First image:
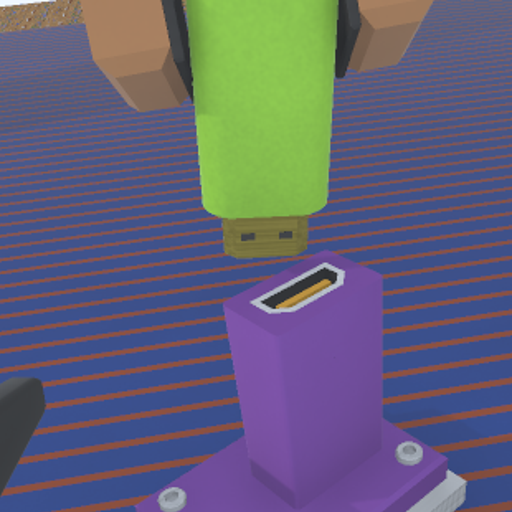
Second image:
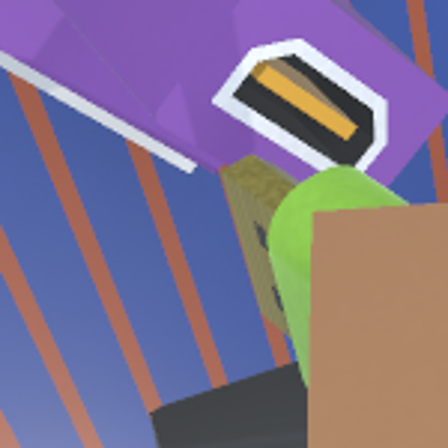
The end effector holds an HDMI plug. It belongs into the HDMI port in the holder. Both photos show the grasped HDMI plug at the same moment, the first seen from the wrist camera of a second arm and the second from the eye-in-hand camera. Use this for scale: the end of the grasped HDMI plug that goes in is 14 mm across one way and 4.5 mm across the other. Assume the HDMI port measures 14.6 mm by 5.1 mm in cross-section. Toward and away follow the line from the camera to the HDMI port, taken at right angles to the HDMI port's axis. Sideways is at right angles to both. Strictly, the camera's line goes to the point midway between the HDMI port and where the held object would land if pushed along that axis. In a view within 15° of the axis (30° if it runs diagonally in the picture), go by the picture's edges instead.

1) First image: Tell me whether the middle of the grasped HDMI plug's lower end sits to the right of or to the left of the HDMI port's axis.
Left

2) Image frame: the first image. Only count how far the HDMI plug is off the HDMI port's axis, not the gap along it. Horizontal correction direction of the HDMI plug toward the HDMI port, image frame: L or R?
R

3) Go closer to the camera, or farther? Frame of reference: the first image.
Closer.

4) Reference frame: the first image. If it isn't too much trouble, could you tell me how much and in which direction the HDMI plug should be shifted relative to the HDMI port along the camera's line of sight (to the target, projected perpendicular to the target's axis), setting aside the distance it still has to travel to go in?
7.2 mm toward the camera

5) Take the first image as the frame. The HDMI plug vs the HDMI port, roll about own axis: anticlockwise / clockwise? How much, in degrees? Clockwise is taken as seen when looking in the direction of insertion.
35 deg clockwise

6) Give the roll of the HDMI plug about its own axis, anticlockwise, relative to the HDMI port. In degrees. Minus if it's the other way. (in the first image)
-35

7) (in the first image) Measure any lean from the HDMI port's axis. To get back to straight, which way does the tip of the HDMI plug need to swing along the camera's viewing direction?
Toward the camera

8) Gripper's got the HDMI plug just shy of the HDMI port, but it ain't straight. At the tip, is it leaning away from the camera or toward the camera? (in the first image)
Away

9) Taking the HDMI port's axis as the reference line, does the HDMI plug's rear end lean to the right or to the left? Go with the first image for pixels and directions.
Right

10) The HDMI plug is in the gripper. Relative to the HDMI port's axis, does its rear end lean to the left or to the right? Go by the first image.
Right
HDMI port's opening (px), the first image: (303, 289)
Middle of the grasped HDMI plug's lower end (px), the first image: (265, 250)
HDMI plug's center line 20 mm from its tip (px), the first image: (264, 136)
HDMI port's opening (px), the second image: (313, 109)
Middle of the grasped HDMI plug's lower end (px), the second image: (264, 229)
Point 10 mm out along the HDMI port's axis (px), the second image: (382, 177)
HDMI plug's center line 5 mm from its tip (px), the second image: (301, 258)
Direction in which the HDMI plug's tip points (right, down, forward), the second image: [-0.58, -0.50, 0.64]
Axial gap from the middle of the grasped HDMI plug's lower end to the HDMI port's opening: 3.9 mm
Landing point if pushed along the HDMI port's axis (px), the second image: (240, 202)
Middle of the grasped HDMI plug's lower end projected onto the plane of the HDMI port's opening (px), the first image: (268, 270)

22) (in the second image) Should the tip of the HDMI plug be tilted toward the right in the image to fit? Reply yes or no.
yes
